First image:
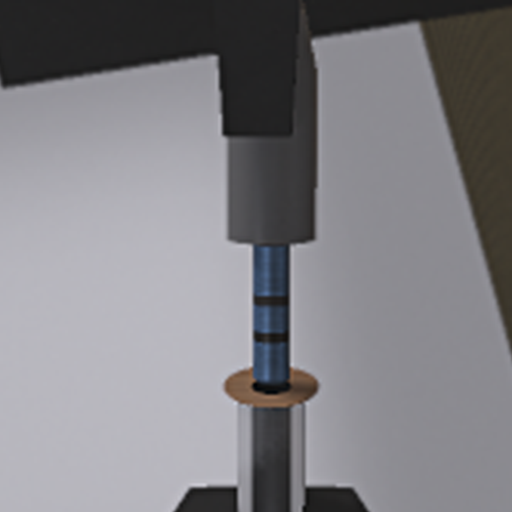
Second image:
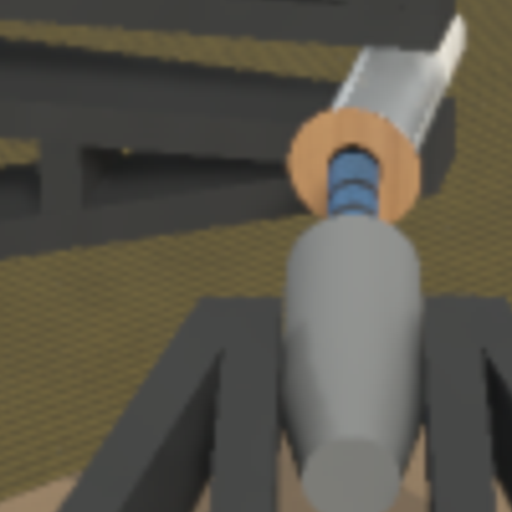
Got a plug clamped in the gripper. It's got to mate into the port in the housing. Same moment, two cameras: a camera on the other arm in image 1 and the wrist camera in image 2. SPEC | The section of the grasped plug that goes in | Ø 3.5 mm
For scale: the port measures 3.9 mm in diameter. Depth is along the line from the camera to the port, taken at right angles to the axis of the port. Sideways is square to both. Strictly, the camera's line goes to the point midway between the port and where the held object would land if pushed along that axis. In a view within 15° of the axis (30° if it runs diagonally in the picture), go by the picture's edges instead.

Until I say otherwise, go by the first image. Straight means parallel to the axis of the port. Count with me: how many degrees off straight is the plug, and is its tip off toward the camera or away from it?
13 degrees, toward the camera.
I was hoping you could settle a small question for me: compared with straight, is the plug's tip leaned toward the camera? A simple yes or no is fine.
Yes
